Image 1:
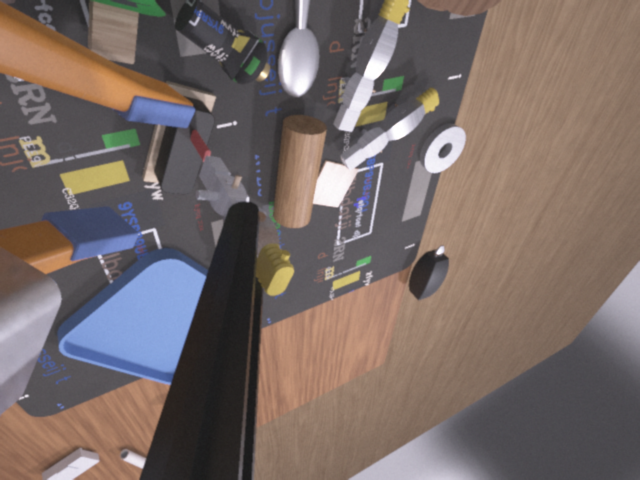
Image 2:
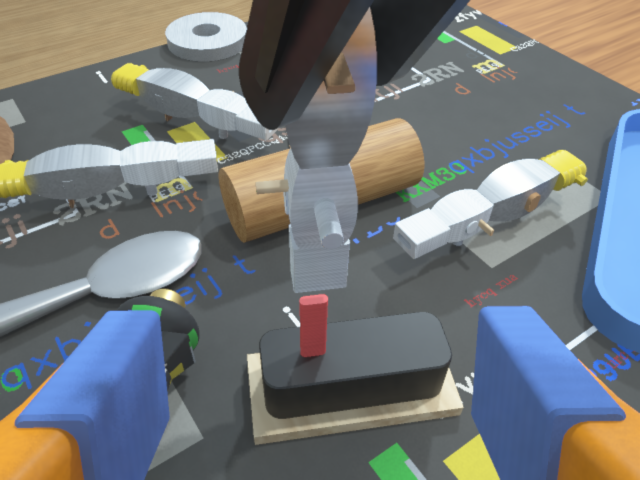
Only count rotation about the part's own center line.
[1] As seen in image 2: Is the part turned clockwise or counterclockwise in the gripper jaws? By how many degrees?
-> 28.2° clockwise
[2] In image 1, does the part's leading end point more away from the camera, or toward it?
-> Away
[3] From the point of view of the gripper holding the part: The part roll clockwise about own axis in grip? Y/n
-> Yes
